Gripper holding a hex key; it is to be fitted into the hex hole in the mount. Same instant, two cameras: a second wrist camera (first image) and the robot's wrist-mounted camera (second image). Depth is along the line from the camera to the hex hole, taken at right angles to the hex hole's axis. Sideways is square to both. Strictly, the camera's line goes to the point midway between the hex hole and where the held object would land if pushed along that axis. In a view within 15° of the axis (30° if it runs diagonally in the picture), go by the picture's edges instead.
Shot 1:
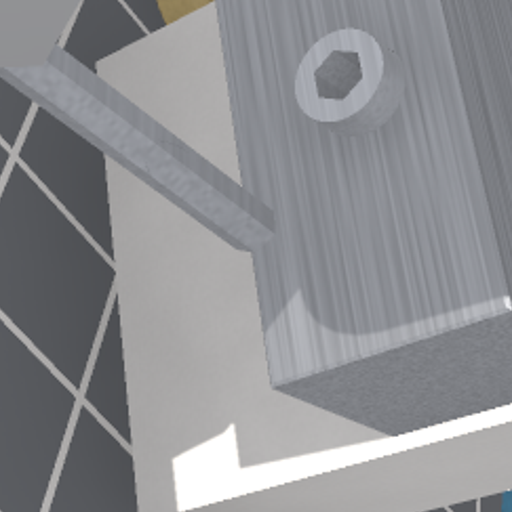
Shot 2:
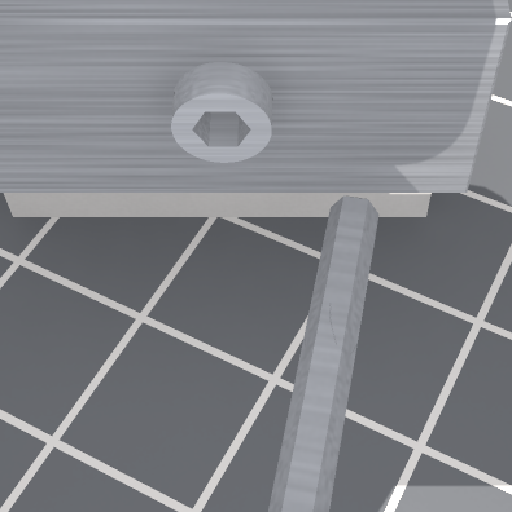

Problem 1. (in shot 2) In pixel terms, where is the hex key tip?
(355, 208)
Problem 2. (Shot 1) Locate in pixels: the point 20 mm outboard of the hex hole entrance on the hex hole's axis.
(234, 5)
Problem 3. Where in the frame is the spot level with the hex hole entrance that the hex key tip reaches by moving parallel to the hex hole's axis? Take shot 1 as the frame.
(265, 236)
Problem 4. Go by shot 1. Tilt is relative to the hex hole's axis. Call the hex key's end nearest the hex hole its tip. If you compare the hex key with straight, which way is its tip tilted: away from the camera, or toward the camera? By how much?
Toward the camera, 9 degrees
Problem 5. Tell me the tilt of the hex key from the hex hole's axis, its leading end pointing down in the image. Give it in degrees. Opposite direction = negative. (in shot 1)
7
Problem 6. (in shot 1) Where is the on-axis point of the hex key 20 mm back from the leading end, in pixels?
(142, 146)
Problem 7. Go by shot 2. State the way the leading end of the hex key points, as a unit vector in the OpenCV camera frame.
[0.19, -0.82, 0.54]
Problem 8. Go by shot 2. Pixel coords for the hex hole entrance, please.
(221, 129)
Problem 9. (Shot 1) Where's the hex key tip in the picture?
(257, 232)
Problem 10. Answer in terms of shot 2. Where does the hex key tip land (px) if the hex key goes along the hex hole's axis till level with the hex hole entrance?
(354, 198)
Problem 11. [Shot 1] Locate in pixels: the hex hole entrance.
(338, 75)
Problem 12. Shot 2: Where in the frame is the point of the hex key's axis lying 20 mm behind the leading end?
(328, 349)
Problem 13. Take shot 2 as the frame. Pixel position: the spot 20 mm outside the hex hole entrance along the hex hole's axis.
(213, 277)
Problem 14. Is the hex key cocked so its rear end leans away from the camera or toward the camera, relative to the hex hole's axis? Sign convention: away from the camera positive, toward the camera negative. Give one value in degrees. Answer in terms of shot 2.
1
